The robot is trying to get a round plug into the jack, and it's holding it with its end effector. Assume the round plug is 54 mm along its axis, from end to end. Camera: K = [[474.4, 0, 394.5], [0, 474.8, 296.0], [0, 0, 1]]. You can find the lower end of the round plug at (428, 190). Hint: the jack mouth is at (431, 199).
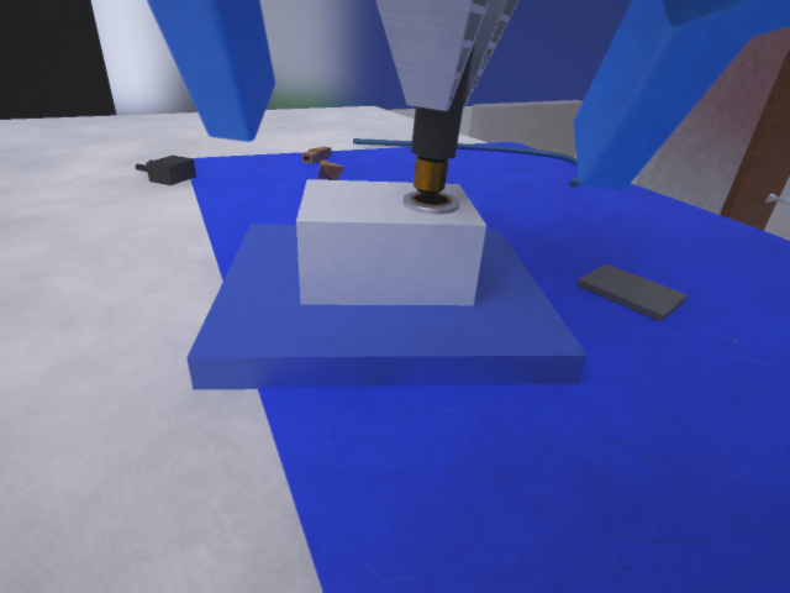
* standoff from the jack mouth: 2.6 mm
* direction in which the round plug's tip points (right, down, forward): [-0.10, 0.87, 0.49]

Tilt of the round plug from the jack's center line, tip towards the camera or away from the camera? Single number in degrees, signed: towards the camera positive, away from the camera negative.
1
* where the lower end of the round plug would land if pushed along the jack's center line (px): (427, 197)
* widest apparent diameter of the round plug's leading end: 22 px
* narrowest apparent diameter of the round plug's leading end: 6 px
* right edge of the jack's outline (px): (448, 200)
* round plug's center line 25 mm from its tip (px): (437, 122)
